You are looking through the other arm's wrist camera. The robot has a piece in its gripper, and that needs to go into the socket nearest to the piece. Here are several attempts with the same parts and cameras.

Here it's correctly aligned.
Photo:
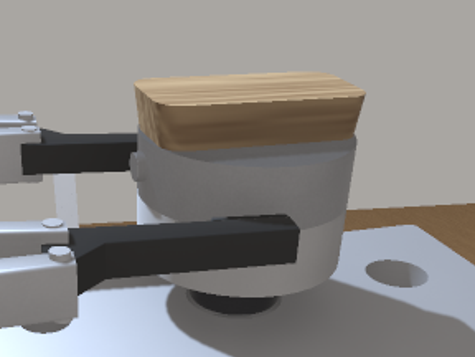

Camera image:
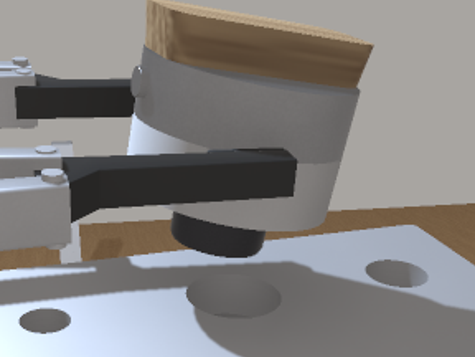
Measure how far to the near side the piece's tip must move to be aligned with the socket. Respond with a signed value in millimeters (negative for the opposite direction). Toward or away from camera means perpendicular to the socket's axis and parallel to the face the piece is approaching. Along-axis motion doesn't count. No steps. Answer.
3
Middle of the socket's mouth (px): (233, 295)
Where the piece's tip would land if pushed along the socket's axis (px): (212, 288)
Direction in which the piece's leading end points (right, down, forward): [-0.19, 0.86, 0.48]

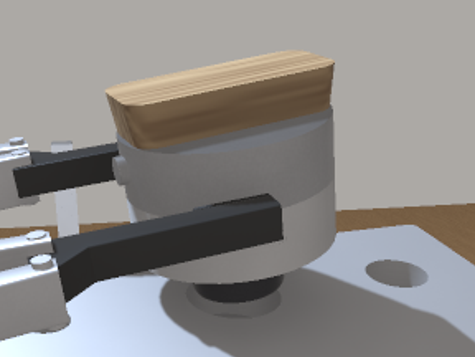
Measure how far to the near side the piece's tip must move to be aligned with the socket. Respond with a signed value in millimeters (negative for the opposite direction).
3
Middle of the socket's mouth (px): (233, 295)
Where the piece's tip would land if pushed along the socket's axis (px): (238, 291)
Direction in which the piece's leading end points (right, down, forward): [0.12, 0.84, 0.53]

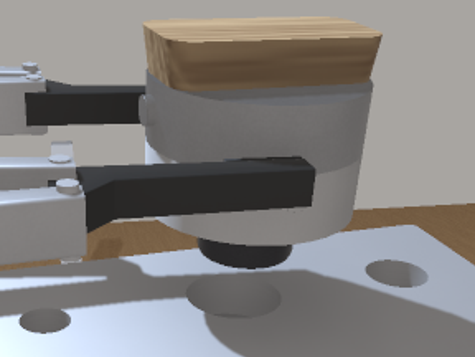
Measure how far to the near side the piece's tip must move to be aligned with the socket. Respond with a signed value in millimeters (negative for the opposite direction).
1
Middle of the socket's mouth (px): (233, 295)
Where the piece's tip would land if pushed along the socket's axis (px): (240, 294)
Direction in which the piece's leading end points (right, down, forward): [-0.04, 0.83, 0.55]

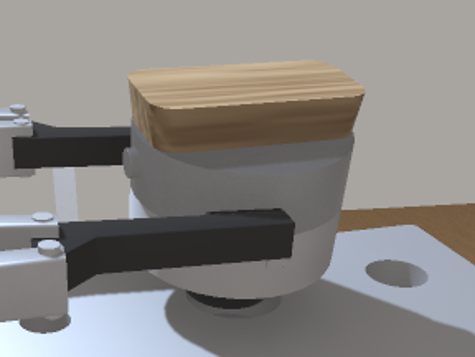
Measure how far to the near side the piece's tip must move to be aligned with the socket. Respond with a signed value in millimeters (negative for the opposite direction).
1
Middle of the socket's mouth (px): (233, 295)
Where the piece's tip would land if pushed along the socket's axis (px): (225, 293)
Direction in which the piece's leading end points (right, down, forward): [-0.07, 0.77, 0.63]

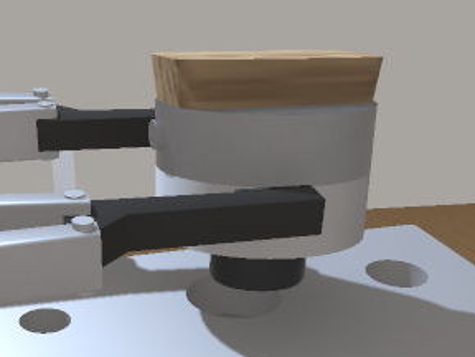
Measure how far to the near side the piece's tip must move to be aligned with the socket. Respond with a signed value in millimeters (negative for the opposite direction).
-3
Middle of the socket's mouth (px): (233, 295)
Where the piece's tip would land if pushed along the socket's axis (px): (254, 301)
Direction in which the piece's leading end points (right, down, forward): [-0.01, 0.90, 0.43]
